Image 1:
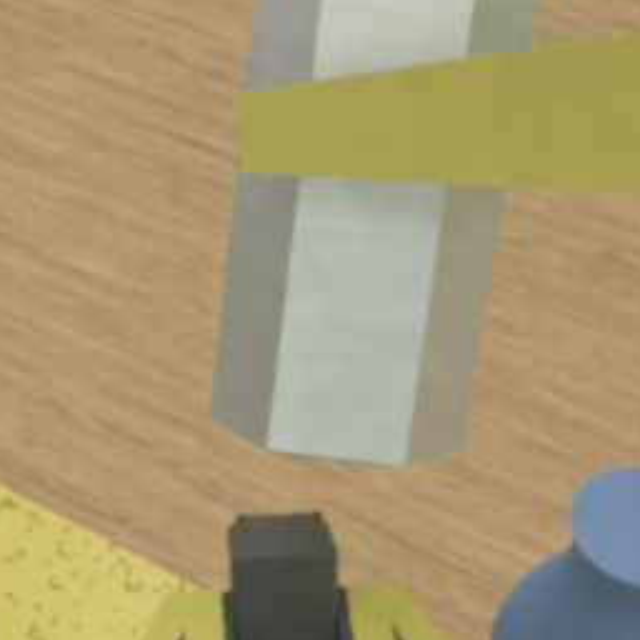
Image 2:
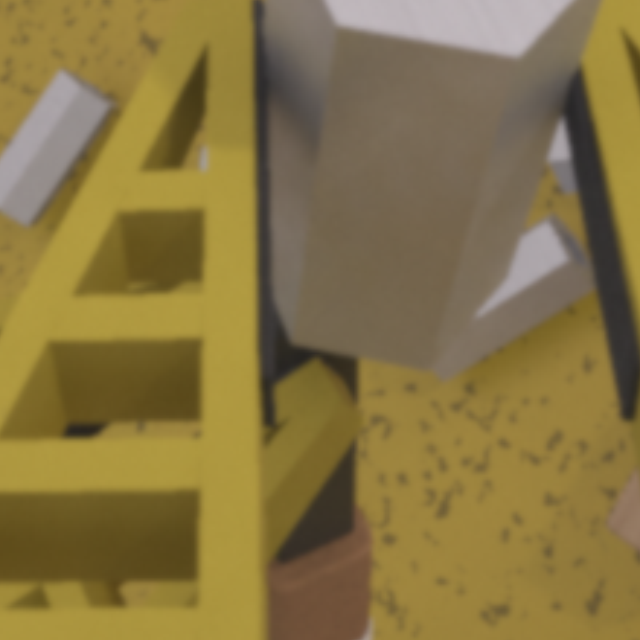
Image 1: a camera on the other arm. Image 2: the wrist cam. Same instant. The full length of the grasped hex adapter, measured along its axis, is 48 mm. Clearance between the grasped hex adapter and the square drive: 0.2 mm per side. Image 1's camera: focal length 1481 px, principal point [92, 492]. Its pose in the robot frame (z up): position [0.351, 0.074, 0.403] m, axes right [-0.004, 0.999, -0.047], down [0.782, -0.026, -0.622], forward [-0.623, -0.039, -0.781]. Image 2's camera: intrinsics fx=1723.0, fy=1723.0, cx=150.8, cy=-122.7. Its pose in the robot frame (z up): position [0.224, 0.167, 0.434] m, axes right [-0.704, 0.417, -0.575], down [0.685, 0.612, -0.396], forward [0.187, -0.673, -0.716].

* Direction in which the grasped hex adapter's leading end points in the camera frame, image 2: [0.00, 0.64, 0.77]
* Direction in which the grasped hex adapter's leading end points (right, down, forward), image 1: [-0.09, 0.96, 0.27]

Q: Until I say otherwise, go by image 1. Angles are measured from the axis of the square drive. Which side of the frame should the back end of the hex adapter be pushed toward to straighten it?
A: Left
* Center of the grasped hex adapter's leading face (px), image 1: [334, 436]
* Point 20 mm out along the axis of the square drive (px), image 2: [293, 138]

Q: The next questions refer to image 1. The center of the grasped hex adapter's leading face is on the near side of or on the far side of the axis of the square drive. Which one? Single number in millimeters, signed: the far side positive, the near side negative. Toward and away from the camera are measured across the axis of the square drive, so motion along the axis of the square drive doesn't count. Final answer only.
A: 6

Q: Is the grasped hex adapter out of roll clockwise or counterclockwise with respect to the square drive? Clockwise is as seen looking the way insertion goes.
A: Clockwise
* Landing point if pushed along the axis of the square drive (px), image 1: [335, 504]

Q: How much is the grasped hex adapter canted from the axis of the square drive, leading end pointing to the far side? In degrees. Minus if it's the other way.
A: -1

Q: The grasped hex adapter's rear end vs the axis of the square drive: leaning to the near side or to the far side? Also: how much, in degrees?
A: 1° to the far side
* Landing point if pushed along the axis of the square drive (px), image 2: [373, 296]
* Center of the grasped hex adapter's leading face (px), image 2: [375, 254]
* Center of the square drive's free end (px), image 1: [281, 523]
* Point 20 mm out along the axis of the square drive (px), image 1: [276, 304]
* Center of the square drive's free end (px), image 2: [295, 272]
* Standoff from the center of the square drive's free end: 7 mm
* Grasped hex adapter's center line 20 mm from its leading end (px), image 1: [364, 218]

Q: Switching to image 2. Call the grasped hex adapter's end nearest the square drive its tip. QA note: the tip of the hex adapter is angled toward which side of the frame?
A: Left

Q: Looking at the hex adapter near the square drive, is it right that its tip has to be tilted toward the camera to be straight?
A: Yes

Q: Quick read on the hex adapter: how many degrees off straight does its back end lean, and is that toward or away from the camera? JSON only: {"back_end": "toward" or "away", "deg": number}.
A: {"back_end": "toward", "deg": 7}
